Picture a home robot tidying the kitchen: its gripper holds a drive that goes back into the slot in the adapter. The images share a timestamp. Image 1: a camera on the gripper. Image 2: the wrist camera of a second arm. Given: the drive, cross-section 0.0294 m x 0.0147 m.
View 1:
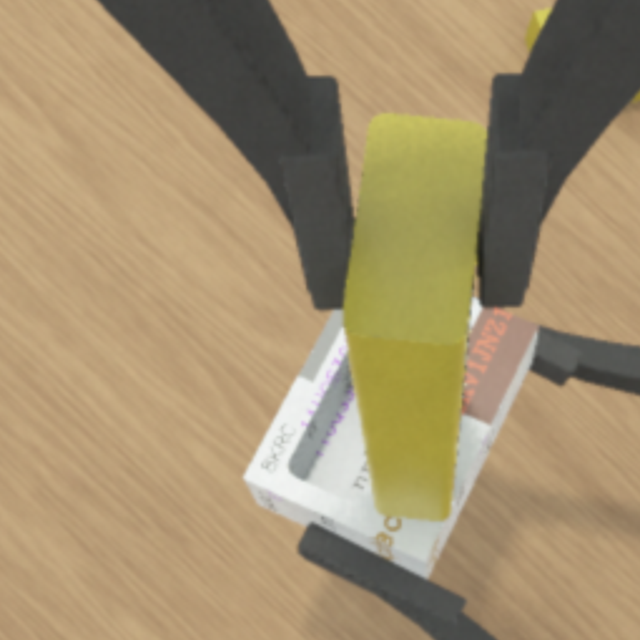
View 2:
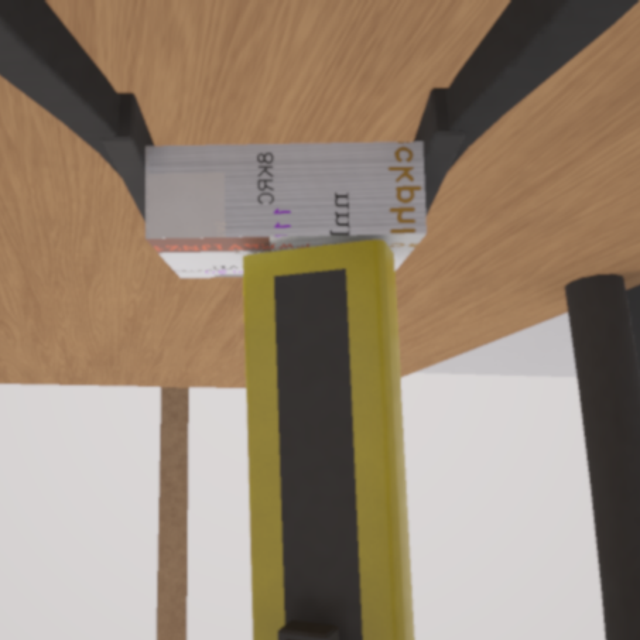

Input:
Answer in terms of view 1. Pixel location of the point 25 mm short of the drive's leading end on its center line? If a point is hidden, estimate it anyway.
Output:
x=419, y=399
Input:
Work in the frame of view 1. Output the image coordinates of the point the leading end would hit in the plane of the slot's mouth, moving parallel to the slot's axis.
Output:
x=420, y=447
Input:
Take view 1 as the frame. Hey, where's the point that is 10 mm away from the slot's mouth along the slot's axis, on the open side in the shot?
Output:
x=350, y=401
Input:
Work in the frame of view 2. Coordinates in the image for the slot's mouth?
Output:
x=317, y=263
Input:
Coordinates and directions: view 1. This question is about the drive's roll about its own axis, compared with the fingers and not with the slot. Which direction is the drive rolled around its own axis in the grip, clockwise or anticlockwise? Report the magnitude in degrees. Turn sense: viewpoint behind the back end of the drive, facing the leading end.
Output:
Clockwise, 7°
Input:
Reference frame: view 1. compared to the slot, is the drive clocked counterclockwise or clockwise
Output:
counterclockwise
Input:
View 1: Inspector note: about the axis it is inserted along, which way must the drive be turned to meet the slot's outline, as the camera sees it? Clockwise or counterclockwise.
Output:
clockwise
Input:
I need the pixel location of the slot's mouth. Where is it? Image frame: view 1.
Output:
x=354, y=420
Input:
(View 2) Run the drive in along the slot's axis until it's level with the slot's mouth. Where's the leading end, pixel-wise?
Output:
x=318, y=248
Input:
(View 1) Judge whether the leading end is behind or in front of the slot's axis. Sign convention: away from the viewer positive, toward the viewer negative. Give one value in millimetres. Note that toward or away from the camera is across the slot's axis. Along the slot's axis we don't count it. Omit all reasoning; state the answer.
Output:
-7
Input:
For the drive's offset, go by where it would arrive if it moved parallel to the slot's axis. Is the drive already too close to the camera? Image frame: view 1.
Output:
Yes
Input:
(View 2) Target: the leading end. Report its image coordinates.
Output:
x=318, y=255
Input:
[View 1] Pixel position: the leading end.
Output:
x=420, y=445
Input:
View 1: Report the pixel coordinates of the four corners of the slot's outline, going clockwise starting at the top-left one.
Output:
x=352, y=339, x=424, y=370, x=355, y=505, x=282, y=471
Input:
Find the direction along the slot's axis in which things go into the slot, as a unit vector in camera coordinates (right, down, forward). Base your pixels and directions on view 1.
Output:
[0.01, 0.27, 0.96]
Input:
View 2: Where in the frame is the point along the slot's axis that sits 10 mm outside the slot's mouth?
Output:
x=318, y=306
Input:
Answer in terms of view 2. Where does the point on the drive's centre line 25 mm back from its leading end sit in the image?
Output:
x=323, y=376
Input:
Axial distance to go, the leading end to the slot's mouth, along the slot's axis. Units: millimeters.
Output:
1 mm
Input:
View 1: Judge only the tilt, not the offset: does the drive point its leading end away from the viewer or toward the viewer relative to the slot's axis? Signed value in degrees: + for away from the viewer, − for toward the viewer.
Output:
1
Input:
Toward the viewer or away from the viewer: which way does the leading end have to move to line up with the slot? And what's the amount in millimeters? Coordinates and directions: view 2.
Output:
Away, 14 mm
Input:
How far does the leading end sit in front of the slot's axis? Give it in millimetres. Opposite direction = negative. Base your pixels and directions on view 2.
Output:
14
